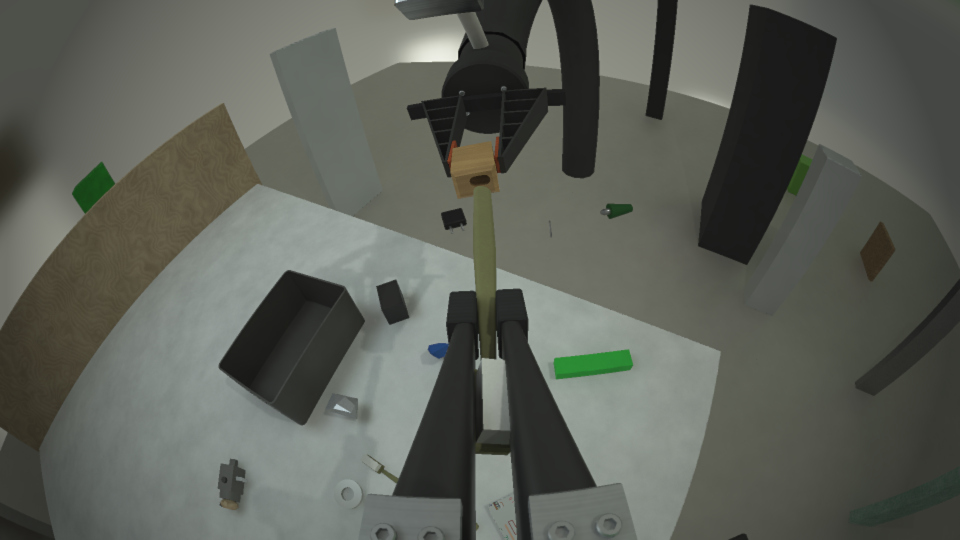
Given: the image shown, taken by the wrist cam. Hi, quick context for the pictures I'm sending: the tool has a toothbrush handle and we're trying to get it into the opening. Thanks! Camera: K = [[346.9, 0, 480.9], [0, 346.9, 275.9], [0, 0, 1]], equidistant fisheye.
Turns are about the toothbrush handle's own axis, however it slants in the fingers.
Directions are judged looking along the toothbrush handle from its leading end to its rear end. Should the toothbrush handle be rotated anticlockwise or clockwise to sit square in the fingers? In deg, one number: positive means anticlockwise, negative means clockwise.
-14
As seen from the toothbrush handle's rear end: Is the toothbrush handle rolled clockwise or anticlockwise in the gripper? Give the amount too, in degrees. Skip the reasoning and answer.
14 degrees clockwise
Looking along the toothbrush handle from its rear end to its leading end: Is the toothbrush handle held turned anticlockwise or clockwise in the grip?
clockwise
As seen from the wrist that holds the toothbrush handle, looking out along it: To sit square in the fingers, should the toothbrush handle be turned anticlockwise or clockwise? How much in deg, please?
14 degrees anticlockwise
